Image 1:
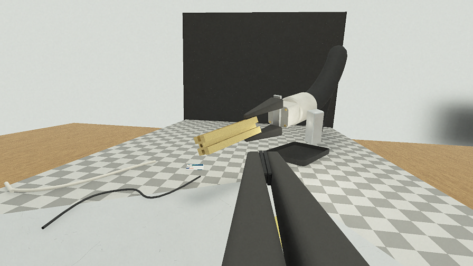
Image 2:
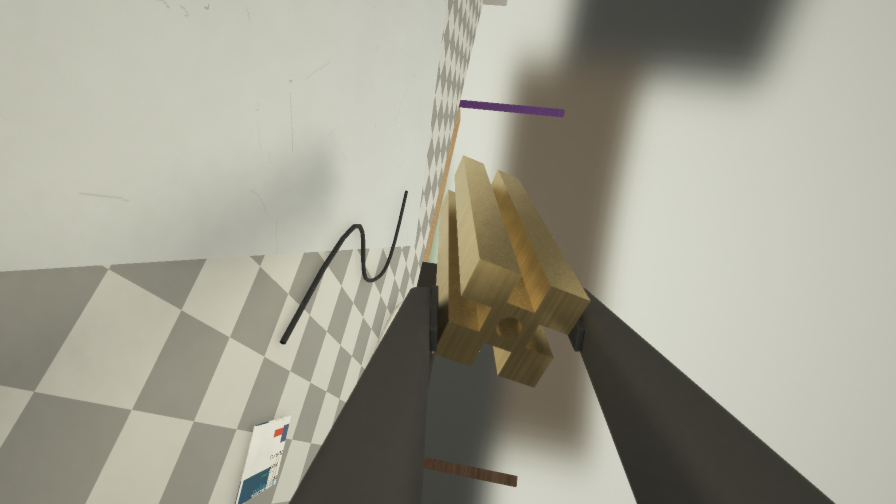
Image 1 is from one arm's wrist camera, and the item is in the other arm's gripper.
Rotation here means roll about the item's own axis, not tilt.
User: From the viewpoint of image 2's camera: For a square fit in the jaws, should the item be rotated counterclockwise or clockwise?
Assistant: counterclockwise

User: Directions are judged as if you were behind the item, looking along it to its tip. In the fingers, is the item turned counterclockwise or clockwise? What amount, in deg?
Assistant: clockwise, 23°

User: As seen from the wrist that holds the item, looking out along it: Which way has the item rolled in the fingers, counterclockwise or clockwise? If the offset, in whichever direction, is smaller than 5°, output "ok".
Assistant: clockwise

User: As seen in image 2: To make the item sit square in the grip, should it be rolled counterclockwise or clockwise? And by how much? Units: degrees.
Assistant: counterclockwise, 23°
